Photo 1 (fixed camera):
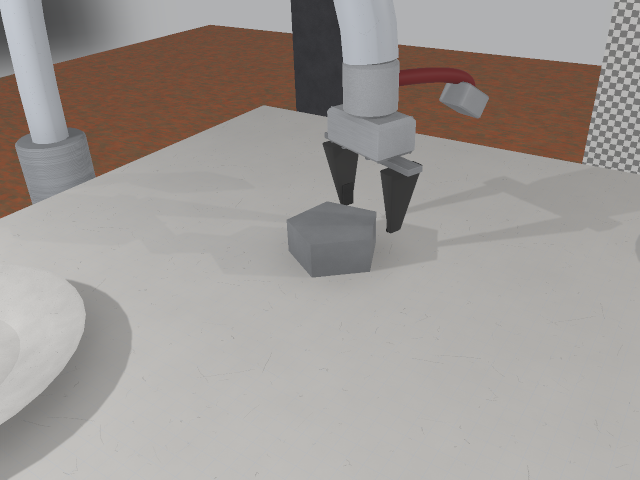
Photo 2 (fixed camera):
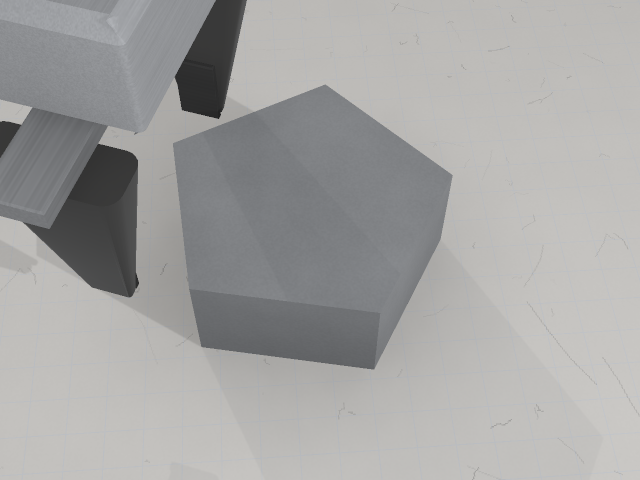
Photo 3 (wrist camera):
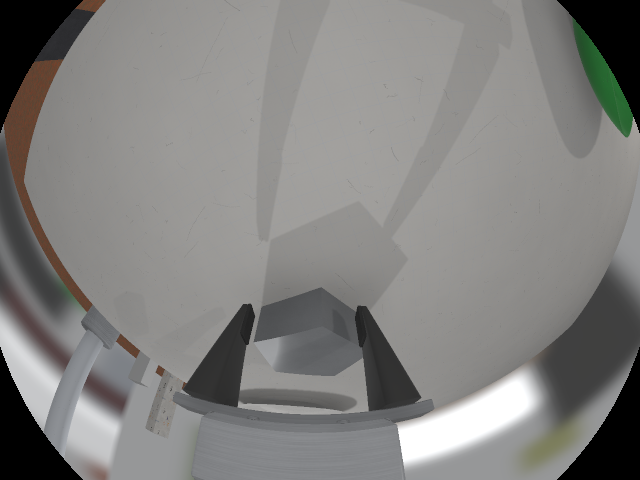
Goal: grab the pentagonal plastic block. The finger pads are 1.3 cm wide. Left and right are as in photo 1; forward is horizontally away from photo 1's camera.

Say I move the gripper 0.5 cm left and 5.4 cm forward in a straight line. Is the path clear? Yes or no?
Yes
